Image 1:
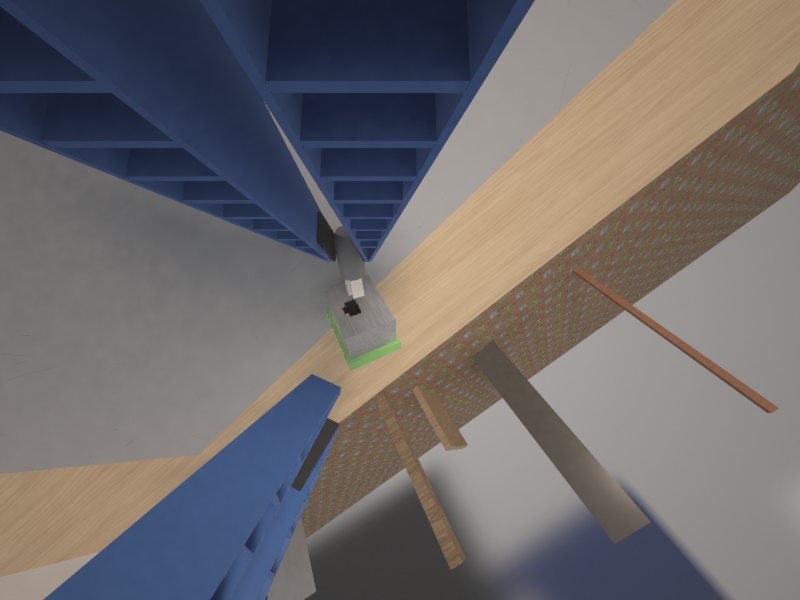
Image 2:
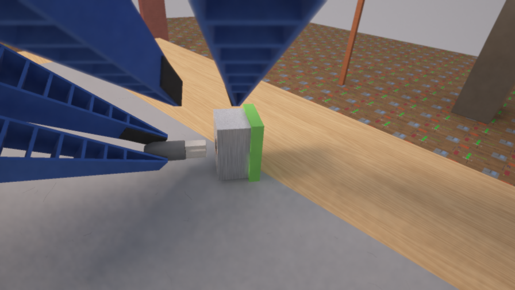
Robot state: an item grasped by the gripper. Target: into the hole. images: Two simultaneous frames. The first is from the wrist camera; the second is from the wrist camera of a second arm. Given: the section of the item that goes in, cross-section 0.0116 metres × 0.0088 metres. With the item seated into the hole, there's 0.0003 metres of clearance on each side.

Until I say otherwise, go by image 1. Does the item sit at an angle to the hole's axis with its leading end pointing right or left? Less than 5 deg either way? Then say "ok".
ok
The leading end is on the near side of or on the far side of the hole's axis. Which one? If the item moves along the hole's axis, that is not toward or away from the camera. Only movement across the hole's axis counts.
Far side
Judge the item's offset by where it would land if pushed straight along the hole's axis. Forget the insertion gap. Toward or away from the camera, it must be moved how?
Toward the camera
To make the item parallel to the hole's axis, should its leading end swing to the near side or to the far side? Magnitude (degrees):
0 deg
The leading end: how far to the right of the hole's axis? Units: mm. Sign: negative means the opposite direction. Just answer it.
+4
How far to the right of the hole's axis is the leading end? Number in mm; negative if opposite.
+4
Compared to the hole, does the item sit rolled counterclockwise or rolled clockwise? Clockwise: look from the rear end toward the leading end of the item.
Clockwise
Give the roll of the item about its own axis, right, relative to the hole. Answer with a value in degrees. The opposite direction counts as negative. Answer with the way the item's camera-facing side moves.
-6
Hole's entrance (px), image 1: [352, 307]
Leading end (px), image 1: [356, 291]
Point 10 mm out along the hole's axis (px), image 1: [350, 296]
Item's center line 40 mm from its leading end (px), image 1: [347, 235]
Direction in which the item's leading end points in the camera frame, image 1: [0.00, 0.67, 0.74]
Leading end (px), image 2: [206, 148]
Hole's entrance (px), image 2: [216, 145]
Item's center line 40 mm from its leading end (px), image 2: [149, 152]
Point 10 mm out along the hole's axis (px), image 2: [202, 146]
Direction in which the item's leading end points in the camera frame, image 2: [0.97, -0.06, 0.21]
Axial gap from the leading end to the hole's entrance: 7 mm
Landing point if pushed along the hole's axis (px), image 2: [215, 147]
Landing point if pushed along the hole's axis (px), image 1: [357, 298]
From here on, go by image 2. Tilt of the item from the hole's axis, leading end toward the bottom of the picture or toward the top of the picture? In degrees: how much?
0 deg
